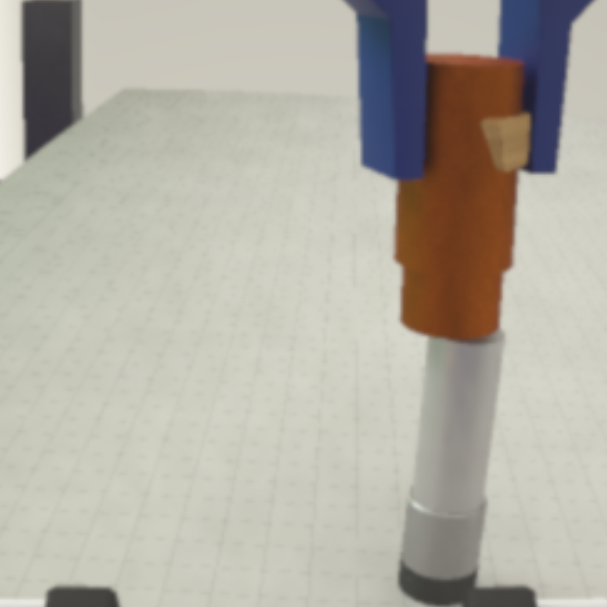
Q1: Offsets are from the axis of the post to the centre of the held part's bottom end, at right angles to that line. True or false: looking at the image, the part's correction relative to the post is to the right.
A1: True
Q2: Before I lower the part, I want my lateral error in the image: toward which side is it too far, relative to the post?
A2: The left.
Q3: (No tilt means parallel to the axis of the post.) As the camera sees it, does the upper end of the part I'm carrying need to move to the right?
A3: Yes
